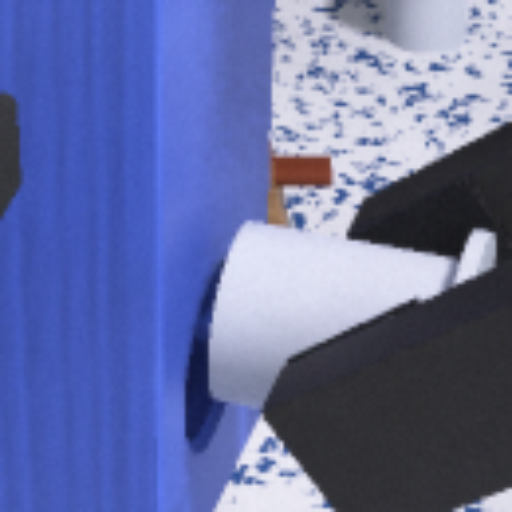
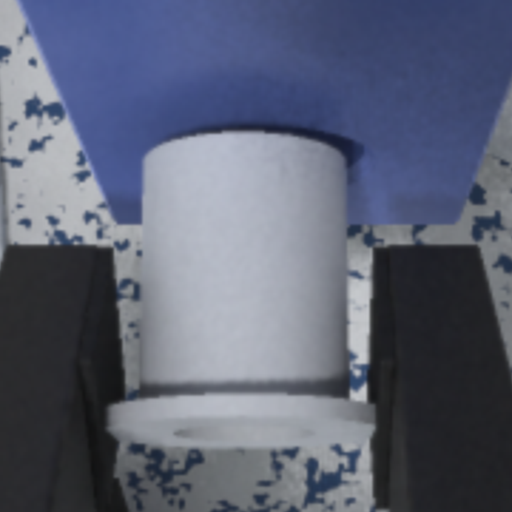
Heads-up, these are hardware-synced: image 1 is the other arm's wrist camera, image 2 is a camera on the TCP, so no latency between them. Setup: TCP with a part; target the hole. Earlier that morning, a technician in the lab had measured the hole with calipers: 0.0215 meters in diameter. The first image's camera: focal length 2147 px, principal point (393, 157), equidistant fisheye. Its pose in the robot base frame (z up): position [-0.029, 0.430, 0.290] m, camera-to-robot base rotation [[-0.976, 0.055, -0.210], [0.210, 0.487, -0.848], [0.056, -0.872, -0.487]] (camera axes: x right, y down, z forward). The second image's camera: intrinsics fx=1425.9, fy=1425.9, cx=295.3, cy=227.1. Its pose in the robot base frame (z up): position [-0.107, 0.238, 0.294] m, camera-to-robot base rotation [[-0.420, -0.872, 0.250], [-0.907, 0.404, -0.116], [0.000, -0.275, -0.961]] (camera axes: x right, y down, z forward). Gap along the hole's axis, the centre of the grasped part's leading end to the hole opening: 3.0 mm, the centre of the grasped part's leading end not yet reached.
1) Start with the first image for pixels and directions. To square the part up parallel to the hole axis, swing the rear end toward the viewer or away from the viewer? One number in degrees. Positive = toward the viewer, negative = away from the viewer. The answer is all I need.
1

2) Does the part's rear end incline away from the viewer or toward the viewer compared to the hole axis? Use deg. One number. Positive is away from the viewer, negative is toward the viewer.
1

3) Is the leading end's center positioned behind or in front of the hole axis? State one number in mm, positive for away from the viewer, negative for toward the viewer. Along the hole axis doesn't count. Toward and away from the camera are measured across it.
-6.8

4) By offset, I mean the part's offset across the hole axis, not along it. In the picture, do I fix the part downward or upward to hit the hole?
Fix it downward in the picture.
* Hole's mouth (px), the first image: (214, 356)
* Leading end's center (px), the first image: (233, 310)
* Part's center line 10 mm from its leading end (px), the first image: (317, 326)
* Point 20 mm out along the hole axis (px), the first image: (376, 385)
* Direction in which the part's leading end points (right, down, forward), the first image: [-0.97, -0.17, 0.15]
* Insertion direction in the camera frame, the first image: [-0.97, -0.15, 0.17]
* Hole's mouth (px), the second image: (268, 163)
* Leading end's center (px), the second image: (245, 164)
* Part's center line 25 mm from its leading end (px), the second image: (244, 402)
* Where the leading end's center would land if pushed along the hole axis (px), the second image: (245, 137)
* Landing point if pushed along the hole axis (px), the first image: (209, 306)
